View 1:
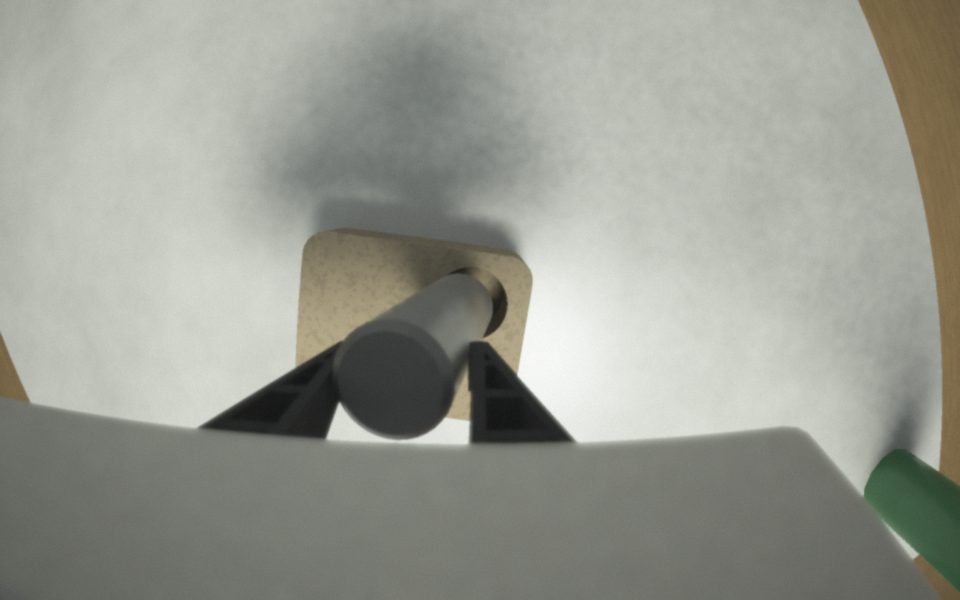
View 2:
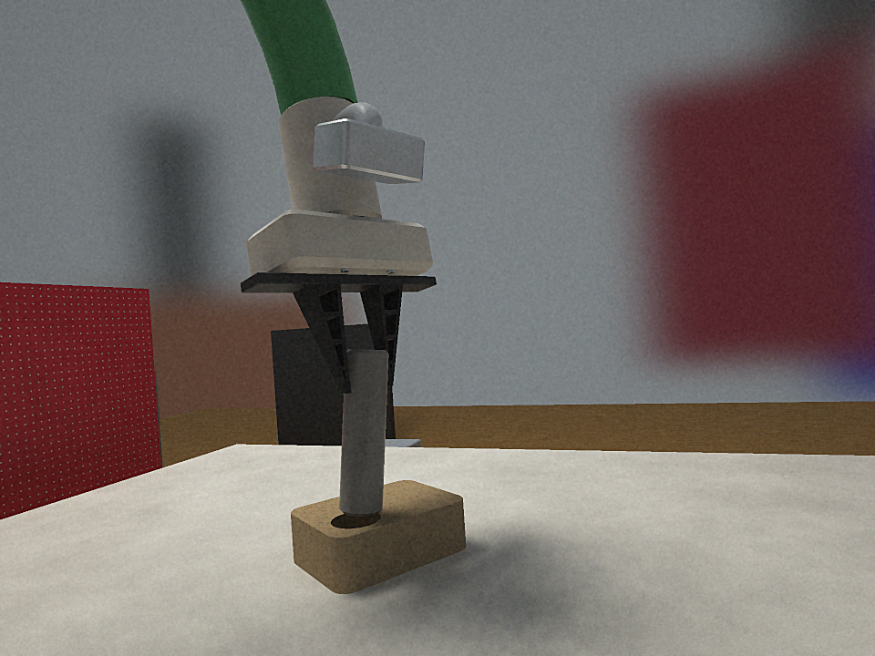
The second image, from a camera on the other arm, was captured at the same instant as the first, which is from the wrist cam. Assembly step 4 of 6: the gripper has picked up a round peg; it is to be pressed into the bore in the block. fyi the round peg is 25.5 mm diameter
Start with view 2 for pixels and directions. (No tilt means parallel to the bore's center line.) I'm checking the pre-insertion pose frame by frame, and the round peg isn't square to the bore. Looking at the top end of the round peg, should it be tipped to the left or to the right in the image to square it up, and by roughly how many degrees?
To the left, about 6°
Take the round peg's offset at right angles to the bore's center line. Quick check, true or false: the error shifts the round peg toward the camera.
False
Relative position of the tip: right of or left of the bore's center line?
Right
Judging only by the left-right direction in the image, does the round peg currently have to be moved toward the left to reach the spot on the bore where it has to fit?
Yes
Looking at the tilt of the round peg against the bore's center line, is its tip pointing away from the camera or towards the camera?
Towards
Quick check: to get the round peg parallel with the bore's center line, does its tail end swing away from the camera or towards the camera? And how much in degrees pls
2 deg towards
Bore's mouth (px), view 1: [470, 304]
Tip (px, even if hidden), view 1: [459, 306]
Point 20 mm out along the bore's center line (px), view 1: [469, 315]
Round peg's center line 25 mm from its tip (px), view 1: [448, 318]
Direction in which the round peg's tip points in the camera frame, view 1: [0.10, -0.15, 0.98]
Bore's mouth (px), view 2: [355, 519]
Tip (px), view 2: [360, 511]
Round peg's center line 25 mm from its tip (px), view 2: [362, 468]
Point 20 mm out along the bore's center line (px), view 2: [353, 485]
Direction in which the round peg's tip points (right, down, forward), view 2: [-0.03, 1.00, -0.04]
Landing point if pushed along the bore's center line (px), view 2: [361, 517]
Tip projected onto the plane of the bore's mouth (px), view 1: [460, 304]
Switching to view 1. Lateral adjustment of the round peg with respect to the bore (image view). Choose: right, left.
Right
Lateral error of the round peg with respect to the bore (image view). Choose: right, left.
Left
